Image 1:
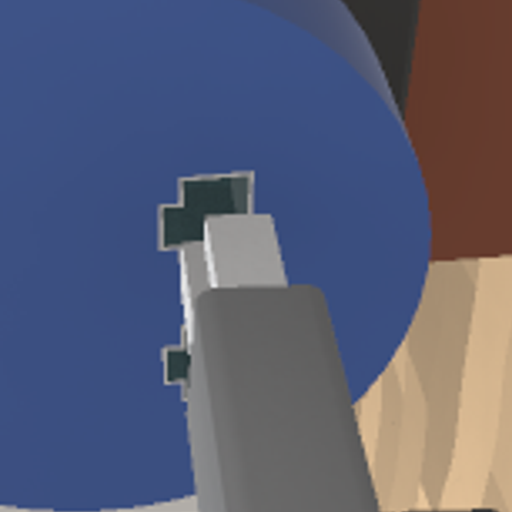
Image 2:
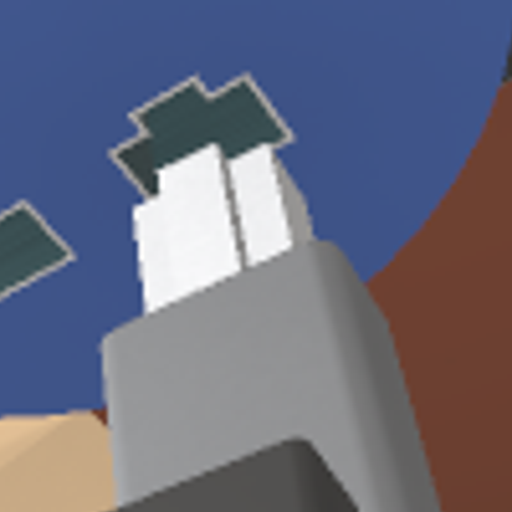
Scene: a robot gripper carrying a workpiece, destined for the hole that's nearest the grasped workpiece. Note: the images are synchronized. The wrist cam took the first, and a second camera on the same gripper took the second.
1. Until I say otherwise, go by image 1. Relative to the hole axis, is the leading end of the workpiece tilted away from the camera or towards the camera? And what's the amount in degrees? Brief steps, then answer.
If it were straight, the workpiece would be seen about 40° from end-on
It's seen about 40° from end-on
Its tail end leans 40 - 40 = 0°
Final answer: 0 degrees
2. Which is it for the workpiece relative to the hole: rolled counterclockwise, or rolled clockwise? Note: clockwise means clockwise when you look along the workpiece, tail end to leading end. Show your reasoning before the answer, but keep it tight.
Across its leading end, its midline runs from [191, 259] to [275, 256]
Matched to the hole, that would run from [191, 261] to [275, 254]
So it's rolled about 3° clockwise
Final answer: Clockwise
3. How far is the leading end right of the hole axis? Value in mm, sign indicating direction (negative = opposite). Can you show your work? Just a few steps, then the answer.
Leading end at [233, 257], hole at [215, 223]
Gap along the axis ≈ 6.1 mm
Pushed straight in, it lands at [226, 222]
Its miss has a component of 11.3 px right
Scale that way ≈ 9.38 px/mm
Offset = 11.3 / 9.38 = 1.2 mm
Final answer: 1.2
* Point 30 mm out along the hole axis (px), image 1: [250, 423]
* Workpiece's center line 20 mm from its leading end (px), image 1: [258, 392]
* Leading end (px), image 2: [217, 202]
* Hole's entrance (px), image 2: [201, 145]
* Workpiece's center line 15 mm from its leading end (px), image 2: [242, 333]
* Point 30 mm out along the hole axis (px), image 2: [250, 413]
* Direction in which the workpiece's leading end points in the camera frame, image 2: [0.01, -0.71, 0.70]
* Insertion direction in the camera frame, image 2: [0.01, -0.71, 0.70]
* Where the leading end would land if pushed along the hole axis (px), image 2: [208, 154]
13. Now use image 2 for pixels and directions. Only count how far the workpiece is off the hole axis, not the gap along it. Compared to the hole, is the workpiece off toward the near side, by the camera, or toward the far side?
Toward the far side, 1.1 mm.
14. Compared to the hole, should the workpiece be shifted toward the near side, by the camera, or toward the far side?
Toward the near side, 1.1 mm.
